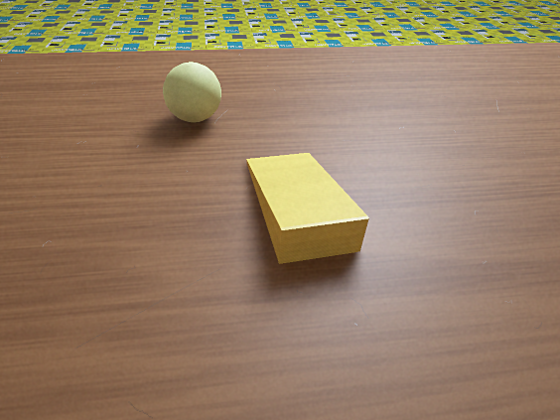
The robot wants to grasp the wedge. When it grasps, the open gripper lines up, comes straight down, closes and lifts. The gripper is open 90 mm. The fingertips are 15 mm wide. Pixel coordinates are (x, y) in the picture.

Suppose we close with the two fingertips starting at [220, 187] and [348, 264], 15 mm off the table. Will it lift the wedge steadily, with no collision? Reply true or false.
false
